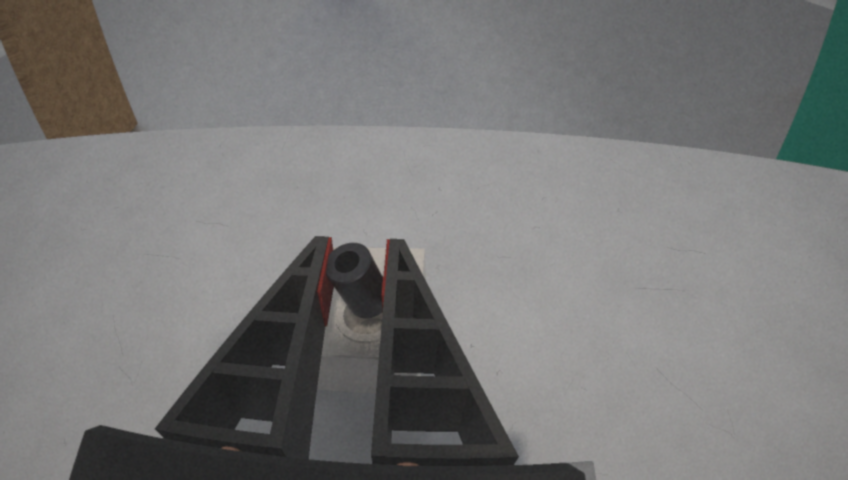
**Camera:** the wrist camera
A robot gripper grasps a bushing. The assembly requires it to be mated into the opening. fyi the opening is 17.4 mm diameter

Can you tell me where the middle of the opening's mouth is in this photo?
(367, 313)

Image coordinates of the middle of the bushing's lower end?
(369, 298)

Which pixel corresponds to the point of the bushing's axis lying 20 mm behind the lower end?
(348, 264)

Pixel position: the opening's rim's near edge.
(371, 333)

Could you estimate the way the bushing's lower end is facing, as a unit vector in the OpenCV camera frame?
[0.21, 0.59, 0.77]

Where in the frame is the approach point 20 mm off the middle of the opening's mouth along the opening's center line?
(359, 277)

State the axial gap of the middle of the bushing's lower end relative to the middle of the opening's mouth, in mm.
12.8 mm

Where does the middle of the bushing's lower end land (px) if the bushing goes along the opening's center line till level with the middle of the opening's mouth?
(373, 320)

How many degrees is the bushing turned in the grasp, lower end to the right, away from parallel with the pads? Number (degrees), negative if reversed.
14.5

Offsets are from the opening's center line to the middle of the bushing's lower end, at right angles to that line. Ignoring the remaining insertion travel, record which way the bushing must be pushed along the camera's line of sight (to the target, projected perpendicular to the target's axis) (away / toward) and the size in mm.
Away, 3.5 mm

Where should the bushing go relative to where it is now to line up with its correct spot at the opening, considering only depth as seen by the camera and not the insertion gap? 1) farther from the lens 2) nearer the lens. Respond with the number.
1

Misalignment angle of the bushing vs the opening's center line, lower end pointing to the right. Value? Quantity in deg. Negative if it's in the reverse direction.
11.5

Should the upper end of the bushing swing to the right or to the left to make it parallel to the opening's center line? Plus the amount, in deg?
Right, 11.5 degrees

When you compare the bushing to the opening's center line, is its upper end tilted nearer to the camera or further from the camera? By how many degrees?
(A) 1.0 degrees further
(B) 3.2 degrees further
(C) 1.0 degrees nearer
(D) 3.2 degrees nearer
D

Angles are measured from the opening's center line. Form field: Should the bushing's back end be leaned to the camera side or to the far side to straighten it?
The back end should be leaned 3.2° to the far side.
